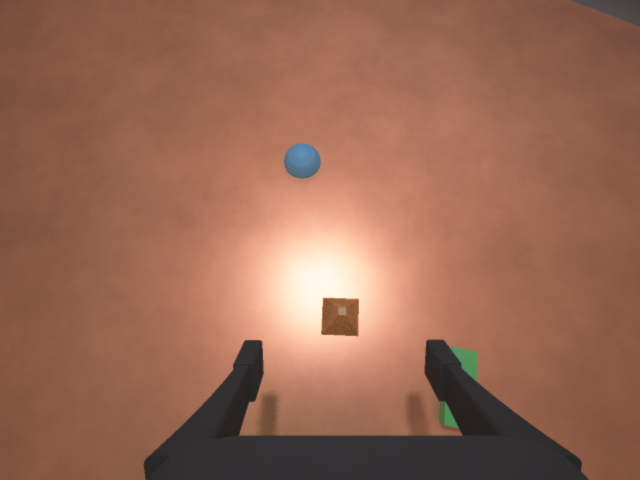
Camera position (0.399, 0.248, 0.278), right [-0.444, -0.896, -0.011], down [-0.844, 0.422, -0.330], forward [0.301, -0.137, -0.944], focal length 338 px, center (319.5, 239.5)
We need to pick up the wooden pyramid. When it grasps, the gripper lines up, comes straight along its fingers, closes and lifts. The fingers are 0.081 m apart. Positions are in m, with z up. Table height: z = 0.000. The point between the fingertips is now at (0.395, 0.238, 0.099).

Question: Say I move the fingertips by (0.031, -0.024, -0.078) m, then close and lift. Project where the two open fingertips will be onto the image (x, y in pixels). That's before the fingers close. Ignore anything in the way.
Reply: (293, 304) and (400, 303)

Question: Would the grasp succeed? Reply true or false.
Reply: true
